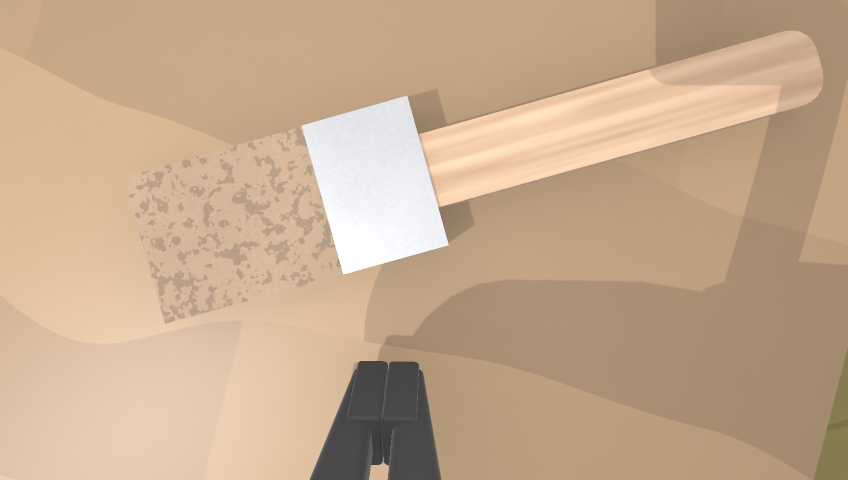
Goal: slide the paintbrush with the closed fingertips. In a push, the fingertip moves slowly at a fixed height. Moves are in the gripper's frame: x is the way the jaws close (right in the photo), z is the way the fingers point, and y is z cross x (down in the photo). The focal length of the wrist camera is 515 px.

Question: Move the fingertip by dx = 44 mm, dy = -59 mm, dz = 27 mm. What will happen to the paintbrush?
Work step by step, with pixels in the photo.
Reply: The push goes from (389, 383) to (569, 124).
In the photo, it goes mostly up.
The center of mass is at (428, 173).
The push's line passes right of the center of mass.
Pushing up, right of the center of mass, turns it counterclockwise.
Answer: It slides, and turns counterclockwise by about 10° (seen from above).

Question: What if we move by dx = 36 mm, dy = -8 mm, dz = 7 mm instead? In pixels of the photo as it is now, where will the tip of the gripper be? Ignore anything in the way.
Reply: (531, 340)

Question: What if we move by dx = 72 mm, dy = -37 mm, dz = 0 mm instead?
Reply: (719, 257)

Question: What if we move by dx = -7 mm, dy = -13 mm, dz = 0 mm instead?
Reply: (358, 340)

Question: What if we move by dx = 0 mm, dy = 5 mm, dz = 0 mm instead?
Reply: (389, 399)
